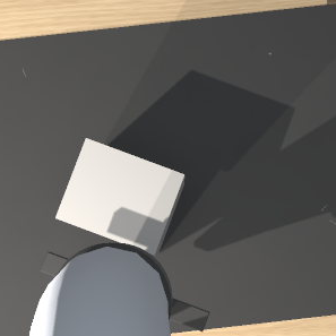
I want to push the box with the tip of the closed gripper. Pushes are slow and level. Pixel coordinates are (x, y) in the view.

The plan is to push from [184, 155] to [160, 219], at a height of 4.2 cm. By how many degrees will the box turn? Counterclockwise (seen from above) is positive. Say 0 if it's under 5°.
-29

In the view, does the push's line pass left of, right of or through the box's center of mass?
Right of it

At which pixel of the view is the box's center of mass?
[124, 199]

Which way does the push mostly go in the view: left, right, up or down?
down
